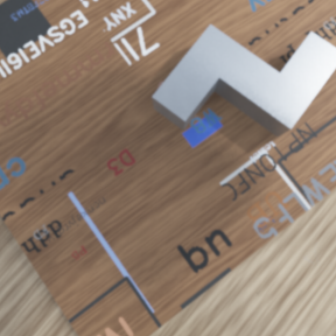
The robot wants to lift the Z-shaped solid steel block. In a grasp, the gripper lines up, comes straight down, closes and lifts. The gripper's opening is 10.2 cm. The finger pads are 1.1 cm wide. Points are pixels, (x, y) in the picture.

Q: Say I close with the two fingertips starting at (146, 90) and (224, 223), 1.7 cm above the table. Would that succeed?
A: No
